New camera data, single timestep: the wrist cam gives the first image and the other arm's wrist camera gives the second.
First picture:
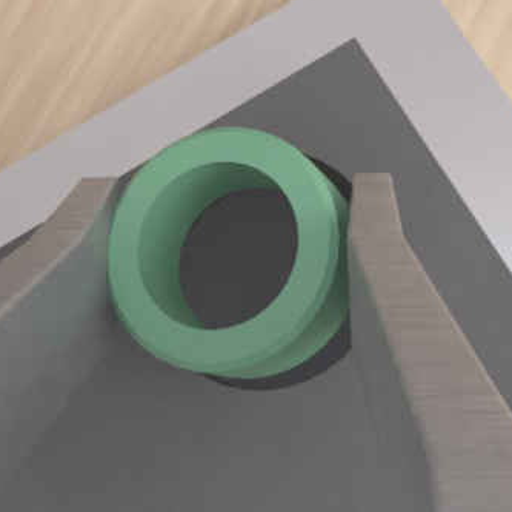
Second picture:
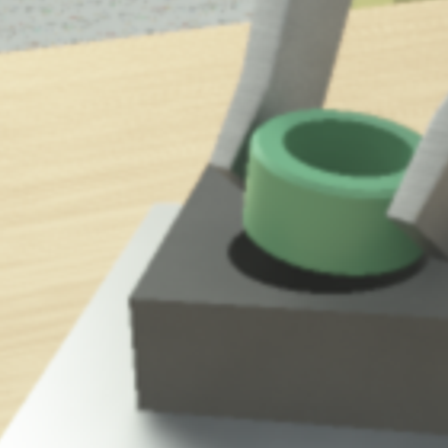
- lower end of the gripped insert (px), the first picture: x=251, y=262
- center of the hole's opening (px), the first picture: x=263, y=265
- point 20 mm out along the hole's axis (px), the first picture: x=244, y=242
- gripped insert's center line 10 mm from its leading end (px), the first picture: x=230, y=251
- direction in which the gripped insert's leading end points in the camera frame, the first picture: [0.19, 0.31, 0.93]
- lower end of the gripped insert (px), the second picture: x=335, y=226
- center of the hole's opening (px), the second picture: x=328, y=250
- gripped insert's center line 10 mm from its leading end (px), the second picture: x=343, y=178
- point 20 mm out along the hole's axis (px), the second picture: x=330, y=149
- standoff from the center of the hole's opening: 0.0052 m
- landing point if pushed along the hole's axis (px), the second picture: x=334, y=251
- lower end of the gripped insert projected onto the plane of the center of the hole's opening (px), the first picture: x=256, y=267
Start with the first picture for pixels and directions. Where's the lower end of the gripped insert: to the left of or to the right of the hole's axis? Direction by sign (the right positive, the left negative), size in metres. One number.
-0.0013
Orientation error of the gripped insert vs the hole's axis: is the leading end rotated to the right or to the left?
right
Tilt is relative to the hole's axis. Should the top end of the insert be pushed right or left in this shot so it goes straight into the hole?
Right.
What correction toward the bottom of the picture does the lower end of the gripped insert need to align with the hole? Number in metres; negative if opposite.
-0.0004
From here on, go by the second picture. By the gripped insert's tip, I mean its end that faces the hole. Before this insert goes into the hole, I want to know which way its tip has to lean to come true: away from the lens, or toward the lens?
Toward the lens
